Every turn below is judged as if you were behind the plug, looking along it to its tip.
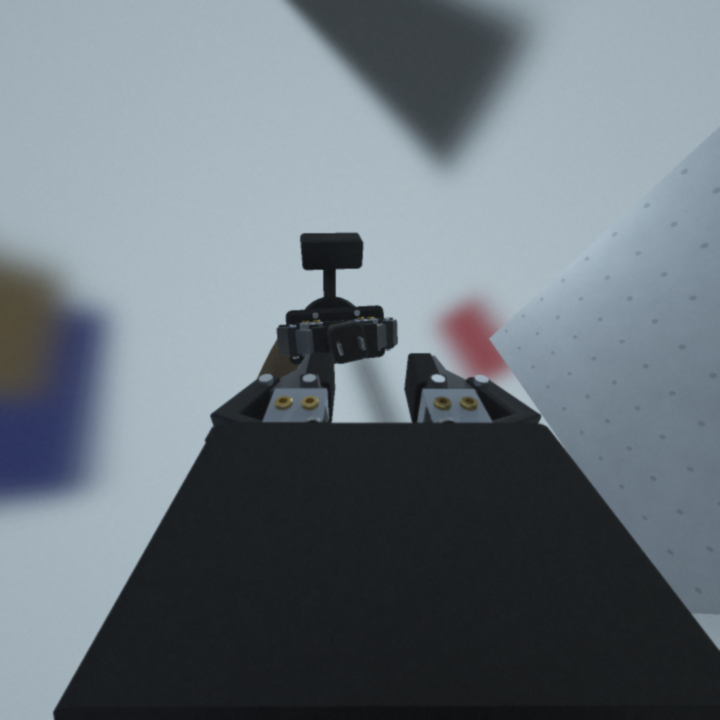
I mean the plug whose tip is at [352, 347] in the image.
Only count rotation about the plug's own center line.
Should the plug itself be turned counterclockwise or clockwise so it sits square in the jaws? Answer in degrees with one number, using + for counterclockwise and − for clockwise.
8
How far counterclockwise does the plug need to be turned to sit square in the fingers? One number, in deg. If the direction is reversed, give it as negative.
8
